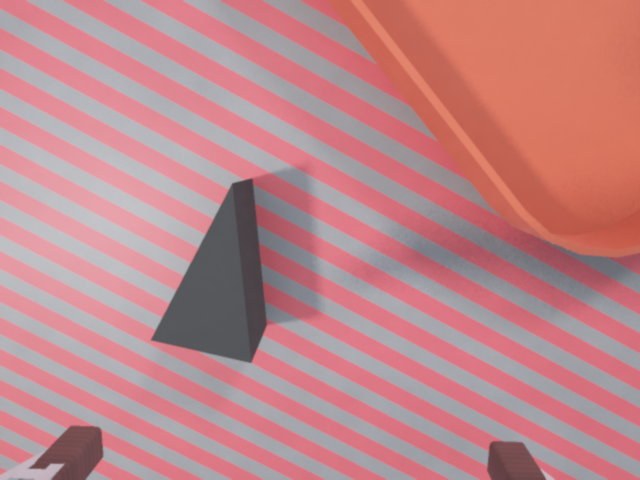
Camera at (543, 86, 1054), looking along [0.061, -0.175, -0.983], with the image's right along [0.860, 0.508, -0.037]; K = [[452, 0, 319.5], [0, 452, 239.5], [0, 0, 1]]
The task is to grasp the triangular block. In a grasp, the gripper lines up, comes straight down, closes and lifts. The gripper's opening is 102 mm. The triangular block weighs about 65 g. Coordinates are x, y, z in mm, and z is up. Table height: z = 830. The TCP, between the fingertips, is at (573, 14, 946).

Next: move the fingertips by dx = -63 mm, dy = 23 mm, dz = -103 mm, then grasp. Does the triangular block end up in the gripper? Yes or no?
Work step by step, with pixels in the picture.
Open fingertips: (115, 206) and (330, 211)
Their height above the table: 14 mm
Way in: clear.
The fingers overlap it by 31 mm from their tips.
Width at the pads: 10 mm
Once gripped, the pads press on it about 15° from head-on.
Weight: about 65 g
Center of mass: (223, 283), 35 mm horizontally from the middle of where it's gripped
The pads can hold that.
Answer: Yes
